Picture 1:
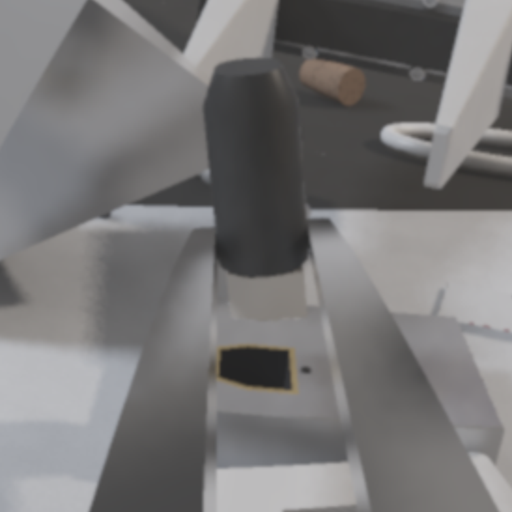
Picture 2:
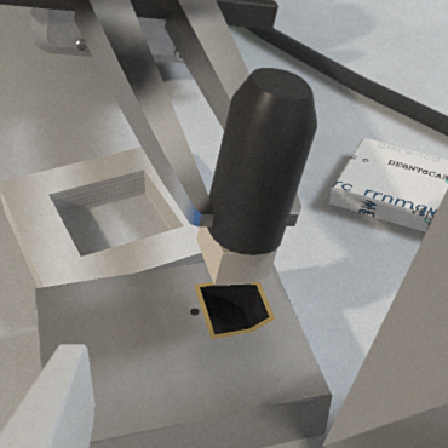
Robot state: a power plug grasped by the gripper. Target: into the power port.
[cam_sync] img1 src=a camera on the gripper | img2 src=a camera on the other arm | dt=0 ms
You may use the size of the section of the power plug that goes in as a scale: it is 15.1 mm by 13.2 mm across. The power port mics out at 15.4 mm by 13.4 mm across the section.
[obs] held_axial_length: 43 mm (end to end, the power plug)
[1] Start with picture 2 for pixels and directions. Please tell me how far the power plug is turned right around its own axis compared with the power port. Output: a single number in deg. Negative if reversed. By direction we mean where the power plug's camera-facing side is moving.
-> 1
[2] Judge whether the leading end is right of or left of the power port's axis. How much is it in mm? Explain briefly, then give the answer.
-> Leading end at (233, 261), power port at (235, 305)
Gap along the axis ≈ 13.7 mm
Pushed straight in, it lands at (231, 305)
Its miss has a component of 3.4 px left
Scale that way ≈ 4.35 px/mm
Offset = 3.4 / 4.35 = 0.8 mm
So: 0.8 mm left
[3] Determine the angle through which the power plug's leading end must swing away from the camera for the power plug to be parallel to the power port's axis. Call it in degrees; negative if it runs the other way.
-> 4
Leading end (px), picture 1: (267, 301)
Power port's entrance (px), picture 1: (254, 366)
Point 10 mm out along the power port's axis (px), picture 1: (260, 319)
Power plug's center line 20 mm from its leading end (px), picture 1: (258, 198)
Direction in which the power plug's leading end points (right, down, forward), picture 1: [0.07, 0.96, 0.27]
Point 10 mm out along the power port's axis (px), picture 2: (236, 274)
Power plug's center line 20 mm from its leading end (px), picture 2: (254, 186)
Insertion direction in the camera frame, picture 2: [-0.03, 0.77, 0.64]
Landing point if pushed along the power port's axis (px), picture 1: (259, 367)
